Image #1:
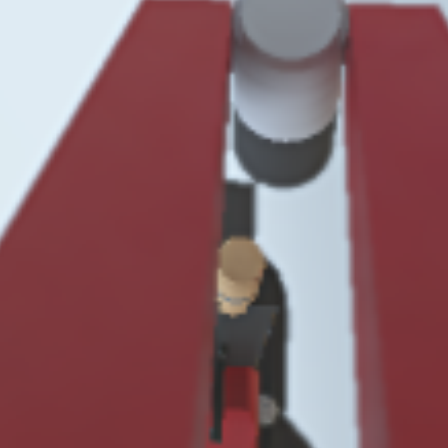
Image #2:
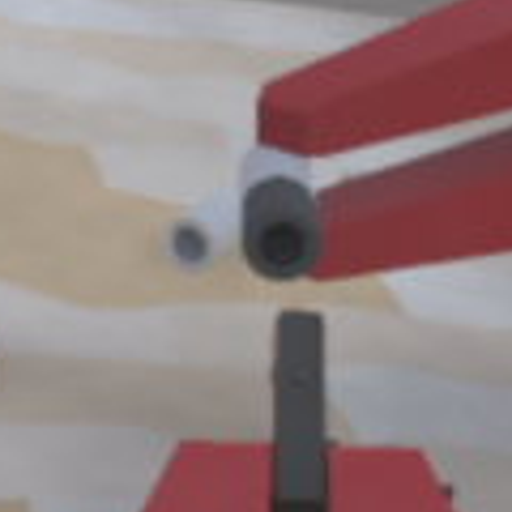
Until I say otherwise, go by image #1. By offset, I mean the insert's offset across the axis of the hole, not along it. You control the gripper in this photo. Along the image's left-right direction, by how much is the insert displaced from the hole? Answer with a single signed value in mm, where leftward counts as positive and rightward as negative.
+3.1 mm
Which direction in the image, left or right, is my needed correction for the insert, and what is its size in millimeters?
Right, 3.1 mm
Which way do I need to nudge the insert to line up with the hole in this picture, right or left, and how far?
Right, 3.1 mm
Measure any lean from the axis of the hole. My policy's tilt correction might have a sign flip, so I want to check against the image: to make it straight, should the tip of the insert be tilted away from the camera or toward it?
The tip should be tilted away from the camera.
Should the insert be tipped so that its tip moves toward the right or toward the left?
Its tip should move toward the left.
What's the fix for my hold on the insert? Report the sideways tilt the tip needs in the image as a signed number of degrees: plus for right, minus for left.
-3.6°
